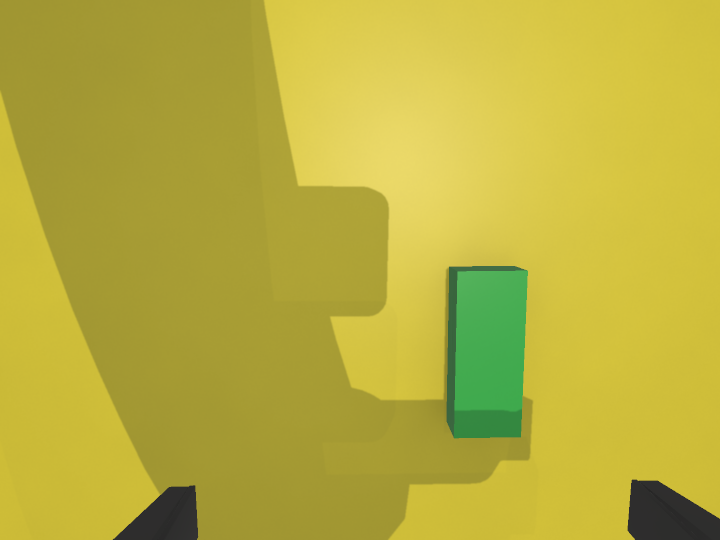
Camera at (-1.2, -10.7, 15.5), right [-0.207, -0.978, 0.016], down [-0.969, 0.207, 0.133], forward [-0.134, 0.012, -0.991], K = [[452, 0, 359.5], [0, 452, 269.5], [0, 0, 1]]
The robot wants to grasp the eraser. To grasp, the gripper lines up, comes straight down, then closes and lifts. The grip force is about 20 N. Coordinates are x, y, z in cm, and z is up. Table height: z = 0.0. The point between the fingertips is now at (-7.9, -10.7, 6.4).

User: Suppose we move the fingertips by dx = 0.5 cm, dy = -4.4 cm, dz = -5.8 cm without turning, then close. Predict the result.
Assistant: It's held firmly, and lifts cleanly.

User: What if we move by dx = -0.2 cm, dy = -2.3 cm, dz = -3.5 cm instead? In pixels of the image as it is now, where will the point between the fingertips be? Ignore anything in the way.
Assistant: (476, 419)

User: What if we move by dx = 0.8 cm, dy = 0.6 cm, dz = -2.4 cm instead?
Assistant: (376, 428)

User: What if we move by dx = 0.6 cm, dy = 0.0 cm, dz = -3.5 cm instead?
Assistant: (394, 411)

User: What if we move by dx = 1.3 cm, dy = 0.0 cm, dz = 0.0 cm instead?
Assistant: (403, 453)

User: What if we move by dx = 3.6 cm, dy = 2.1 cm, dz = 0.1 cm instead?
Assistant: (282, 377)
